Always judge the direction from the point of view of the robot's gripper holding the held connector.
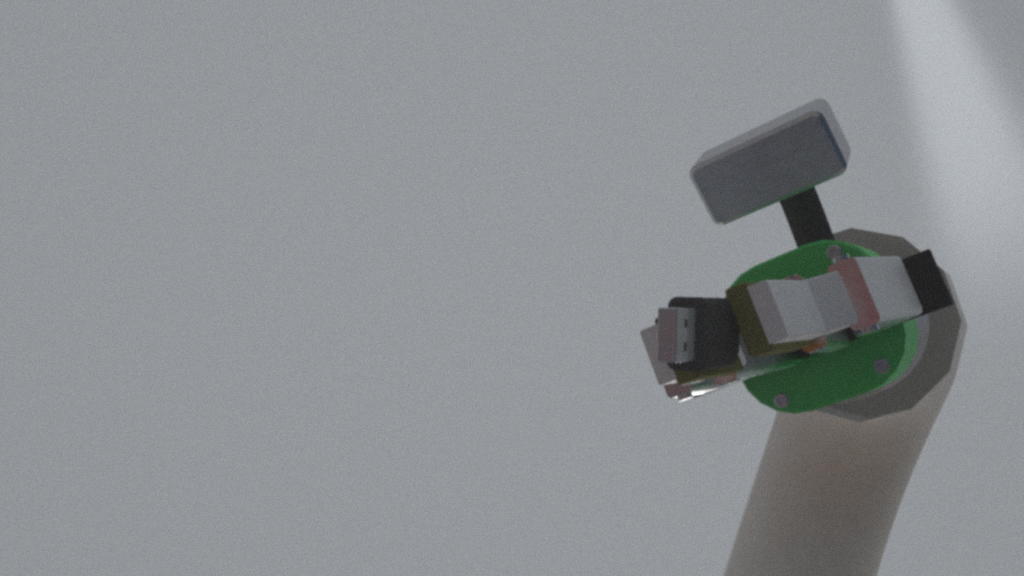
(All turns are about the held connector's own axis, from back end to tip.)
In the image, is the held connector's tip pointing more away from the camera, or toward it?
toward
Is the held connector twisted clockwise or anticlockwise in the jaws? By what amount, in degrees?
anticlockwise, 23 deg
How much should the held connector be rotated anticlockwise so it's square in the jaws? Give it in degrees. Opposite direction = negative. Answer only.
-23
